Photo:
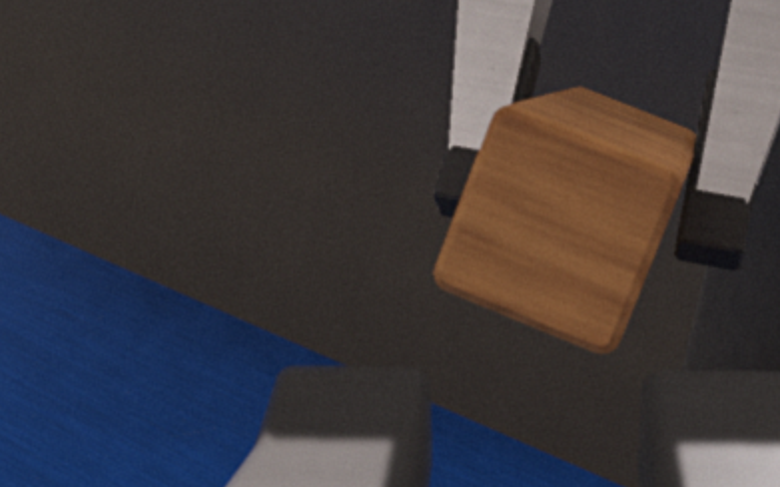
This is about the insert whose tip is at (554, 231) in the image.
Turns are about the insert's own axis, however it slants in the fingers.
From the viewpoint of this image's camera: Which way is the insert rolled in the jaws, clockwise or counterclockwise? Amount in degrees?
clockwise, 12°
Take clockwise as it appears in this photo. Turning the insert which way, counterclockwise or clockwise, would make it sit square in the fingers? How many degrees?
counterclockwise, 12°
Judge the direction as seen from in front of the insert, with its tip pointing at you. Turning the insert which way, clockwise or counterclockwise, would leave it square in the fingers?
counterclockwise
